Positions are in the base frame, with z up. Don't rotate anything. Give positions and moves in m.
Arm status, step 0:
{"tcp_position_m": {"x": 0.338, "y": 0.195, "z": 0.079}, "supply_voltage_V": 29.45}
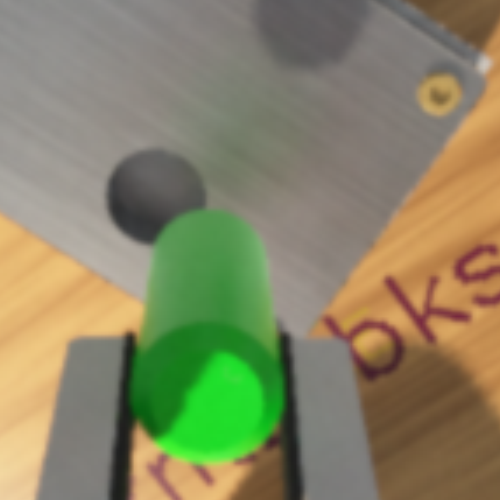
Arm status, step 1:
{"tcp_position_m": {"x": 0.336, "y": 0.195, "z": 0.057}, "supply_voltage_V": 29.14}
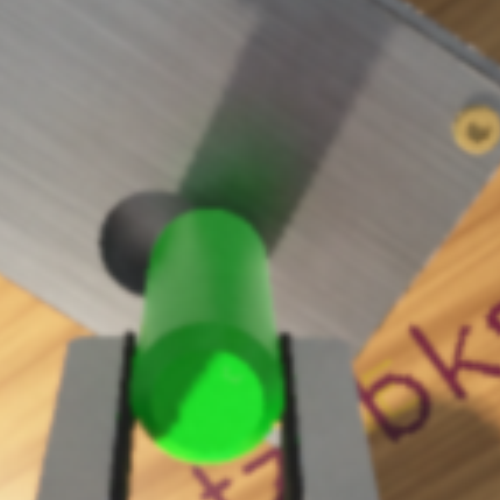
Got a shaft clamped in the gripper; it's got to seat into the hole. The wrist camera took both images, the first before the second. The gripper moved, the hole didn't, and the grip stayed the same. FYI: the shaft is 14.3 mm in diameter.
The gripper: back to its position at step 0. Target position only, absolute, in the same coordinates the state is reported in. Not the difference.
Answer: {"x": 0.338, "y": 0.195, "z": 0.079}
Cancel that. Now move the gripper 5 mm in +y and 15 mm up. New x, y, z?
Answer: {"x": 0.336, "y": 0.200, "z": 0.072}
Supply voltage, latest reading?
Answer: 29.14 V
